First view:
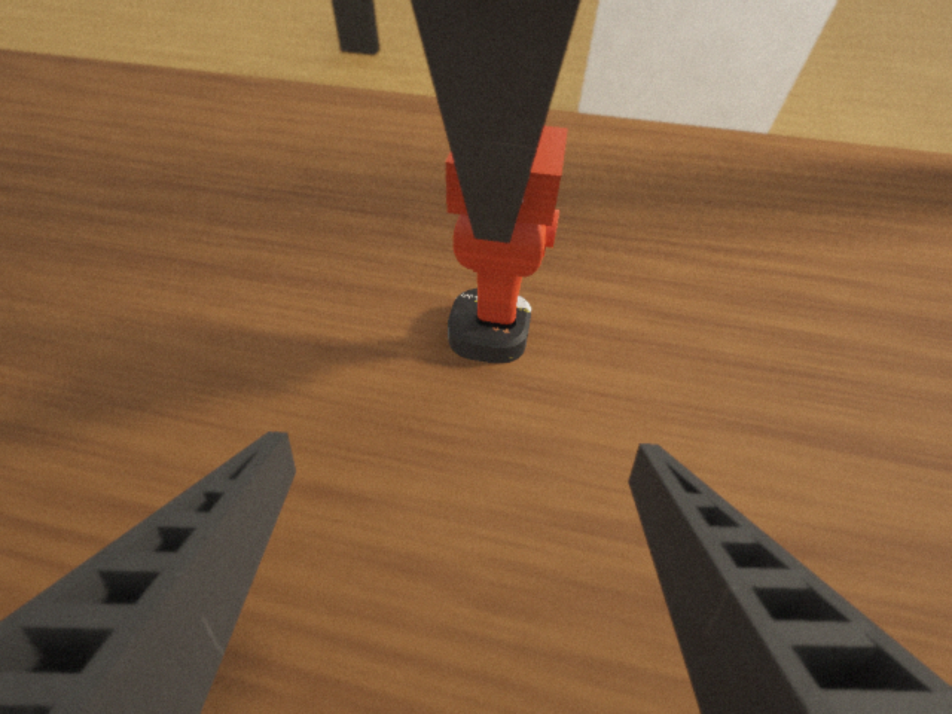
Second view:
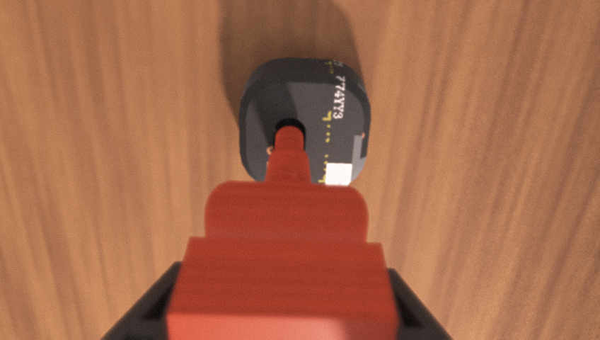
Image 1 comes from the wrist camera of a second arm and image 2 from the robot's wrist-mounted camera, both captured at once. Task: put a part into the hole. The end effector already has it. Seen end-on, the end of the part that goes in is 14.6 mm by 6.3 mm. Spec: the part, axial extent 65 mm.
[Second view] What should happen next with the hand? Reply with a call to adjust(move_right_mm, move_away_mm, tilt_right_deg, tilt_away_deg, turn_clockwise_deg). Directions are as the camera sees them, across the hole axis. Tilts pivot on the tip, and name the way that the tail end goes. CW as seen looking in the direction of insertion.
adjust(0.0, 0.0, 0, 0, 0)
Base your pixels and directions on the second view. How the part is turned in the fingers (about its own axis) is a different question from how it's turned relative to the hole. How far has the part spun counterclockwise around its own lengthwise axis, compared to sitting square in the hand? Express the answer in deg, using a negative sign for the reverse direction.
0
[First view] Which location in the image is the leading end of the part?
(495, 316)
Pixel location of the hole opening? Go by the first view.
(495, 320)
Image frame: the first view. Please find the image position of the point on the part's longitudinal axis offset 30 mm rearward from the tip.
(501, 252)
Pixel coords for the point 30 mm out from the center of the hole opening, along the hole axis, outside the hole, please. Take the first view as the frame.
(500, 257)
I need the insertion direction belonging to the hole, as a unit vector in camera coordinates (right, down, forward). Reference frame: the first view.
[-0.02, 0.63, 0.78]
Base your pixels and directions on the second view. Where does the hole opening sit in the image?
(289, 148)
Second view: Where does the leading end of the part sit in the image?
(289, 153)
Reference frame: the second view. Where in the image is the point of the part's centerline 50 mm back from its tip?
(283, 312)
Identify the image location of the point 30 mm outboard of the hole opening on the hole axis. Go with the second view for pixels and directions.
(286, 224)
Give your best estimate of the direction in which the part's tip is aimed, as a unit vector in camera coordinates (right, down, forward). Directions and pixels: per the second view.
[0.00, -0.50, 0.86]
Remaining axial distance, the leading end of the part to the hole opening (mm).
2.1 mm
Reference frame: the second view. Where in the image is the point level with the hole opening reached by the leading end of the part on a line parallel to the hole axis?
(289, 148)
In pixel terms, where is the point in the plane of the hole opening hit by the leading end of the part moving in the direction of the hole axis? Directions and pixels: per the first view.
(495, 320)
